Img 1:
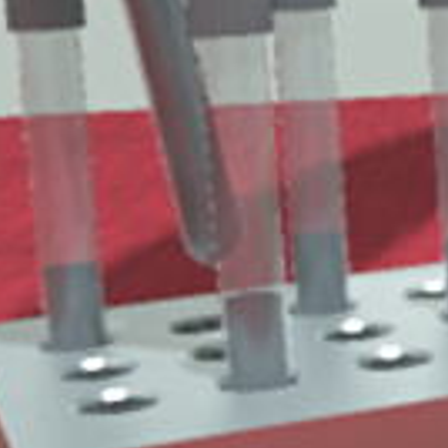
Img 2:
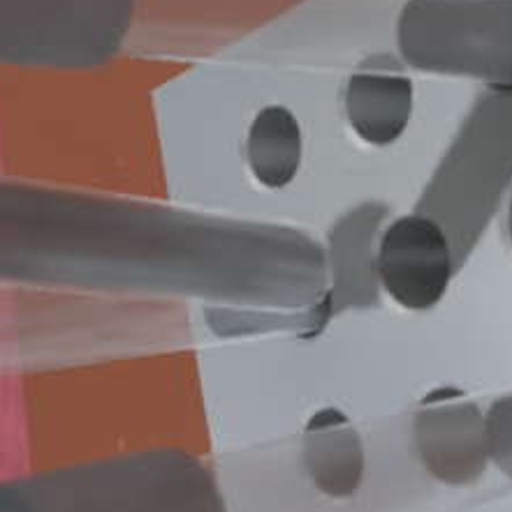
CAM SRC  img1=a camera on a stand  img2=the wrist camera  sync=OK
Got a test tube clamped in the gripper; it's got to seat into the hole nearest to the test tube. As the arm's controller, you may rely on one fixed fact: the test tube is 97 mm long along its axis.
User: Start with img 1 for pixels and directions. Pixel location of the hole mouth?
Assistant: (229, 350)

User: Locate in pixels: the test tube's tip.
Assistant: (222, 263)

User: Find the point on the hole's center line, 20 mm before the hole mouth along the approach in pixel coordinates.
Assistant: (217, 201)

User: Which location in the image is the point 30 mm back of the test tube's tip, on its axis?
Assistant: (165, 41)

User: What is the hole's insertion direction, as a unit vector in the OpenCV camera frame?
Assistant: [0.05, 0.99, 0.15]

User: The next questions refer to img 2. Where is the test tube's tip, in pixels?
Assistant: (322, 271)

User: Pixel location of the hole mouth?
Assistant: (408, 262)

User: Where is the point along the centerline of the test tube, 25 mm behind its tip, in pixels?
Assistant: (85, 241)

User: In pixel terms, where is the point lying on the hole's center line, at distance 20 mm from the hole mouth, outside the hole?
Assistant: (252, 277)

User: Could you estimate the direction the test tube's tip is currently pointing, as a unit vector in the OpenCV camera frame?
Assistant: [0.74, 0.16, 0.66]

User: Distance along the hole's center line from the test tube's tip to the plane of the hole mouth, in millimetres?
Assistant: 12 mm

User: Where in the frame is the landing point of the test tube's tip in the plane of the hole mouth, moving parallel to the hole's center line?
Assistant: (408, 262)

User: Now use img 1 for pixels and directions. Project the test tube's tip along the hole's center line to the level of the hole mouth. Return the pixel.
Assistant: (229, 350)

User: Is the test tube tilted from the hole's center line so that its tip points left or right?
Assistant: Right

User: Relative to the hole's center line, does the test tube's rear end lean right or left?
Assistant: Left

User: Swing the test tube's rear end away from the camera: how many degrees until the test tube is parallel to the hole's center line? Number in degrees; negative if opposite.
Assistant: 0

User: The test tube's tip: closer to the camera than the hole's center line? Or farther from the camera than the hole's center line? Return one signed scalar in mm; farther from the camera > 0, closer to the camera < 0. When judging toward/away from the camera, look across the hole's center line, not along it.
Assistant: 0
